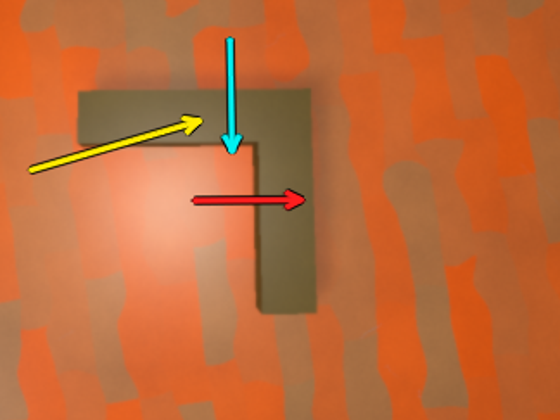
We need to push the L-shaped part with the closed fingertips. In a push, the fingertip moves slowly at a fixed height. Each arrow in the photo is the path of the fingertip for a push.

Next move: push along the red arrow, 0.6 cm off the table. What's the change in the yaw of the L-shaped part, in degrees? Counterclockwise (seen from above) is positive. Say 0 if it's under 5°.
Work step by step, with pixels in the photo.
The push goes from [195, 200] to [301, 199].
In the photo, it goes mostly right.
The center of mass is at [230, 163].
The push's line passes below the center of mass.
Pushing right, below the center of mass, turns it counterclockwise.
Answer: 16
